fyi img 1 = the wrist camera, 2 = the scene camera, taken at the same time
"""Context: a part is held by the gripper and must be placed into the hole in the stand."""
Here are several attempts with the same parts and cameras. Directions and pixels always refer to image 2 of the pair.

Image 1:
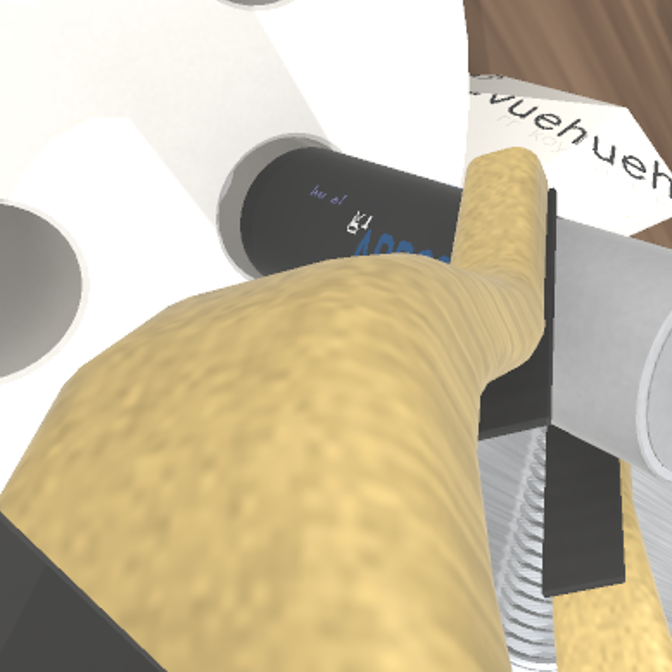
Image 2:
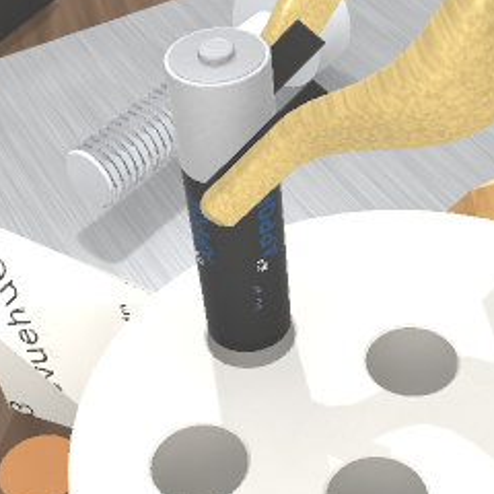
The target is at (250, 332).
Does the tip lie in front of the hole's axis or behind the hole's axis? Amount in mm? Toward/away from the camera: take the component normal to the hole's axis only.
0.0 mm
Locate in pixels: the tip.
(249, 322)

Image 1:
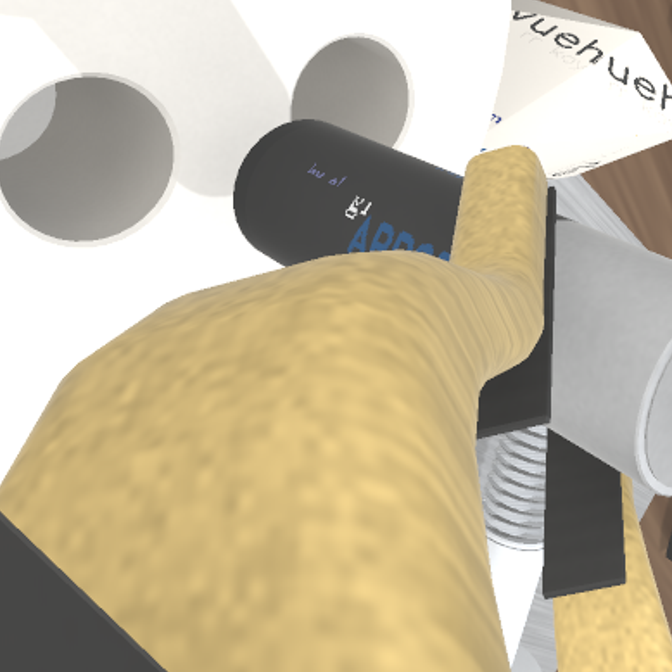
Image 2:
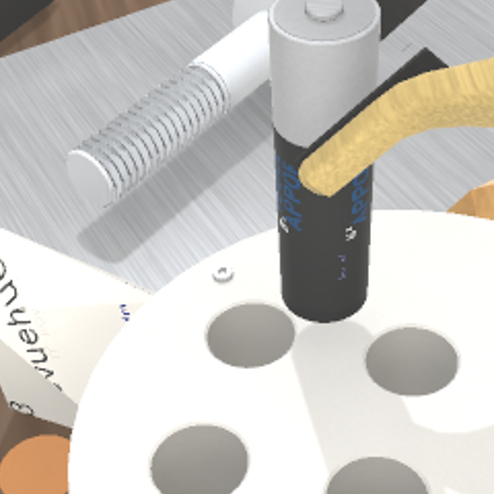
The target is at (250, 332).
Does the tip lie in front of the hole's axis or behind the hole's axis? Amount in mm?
0.3 mm behind
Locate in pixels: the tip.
(324, 292)
